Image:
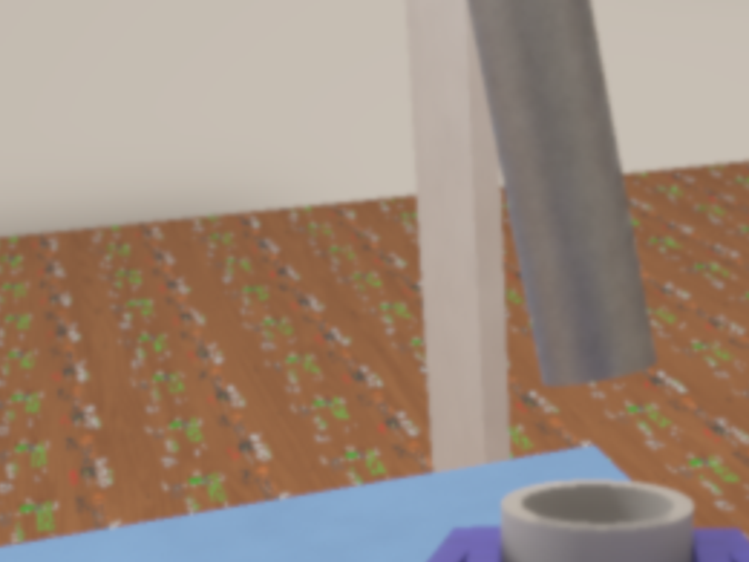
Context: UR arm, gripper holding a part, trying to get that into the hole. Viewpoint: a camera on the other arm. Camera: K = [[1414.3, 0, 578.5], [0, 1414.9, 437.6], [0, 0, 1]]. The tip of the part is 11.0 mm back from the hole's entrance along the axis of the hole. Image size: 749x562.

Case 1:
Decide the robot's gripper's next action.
Tilt the part's rear end 12 degrees right, pivoting on its tip. Shift the part 4.3 mm towards the camera. Then push it straight in.
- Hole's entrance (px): x=597, y=503
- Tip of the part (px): x=599, y=371
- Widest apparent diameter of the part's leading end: 115 px
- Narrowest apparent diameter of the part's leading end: 17 px
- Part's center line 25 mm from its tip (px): x=545, y=88
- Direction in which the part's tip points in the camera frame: [0.19, 0.96, 0.19]
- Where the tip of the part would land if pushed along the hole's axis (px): x=597, y=491
